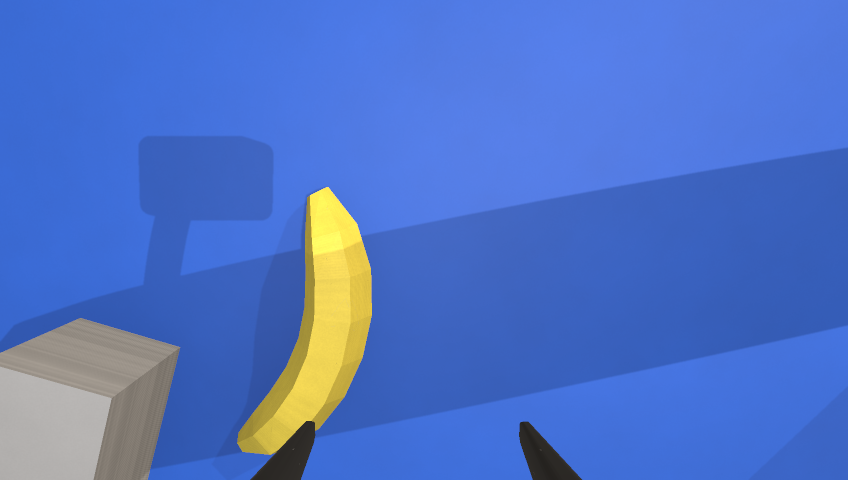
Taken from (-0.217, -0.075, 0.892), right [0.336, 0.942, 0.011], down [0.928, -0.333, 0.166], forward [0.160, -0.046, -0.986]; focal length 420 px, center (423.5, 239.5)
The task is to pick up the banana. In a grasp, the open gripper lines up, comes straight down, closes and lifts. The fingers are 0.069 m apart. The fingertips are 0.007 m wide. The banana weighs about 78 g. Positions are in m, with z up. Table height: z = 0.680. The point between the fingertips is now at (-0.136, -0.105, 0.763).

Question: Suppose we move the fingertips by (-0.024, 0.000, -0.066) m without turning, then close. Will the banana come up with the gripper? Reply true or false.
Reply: false

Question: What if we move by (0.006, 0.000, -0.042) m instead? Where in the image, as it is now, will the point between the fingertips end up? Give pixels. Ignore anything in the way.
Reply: (422, 383)

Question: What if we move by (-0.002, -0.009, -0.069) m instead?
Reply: (400, 347)

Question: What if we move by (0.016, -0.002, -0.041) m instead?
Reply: (425, 405)

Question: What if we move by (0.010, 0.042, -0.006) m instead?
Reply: (540, 405)

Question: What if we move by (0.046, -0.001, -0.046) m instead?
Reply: (449, 454)

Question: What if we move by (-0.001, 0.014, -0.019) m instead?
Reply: (450, 385)
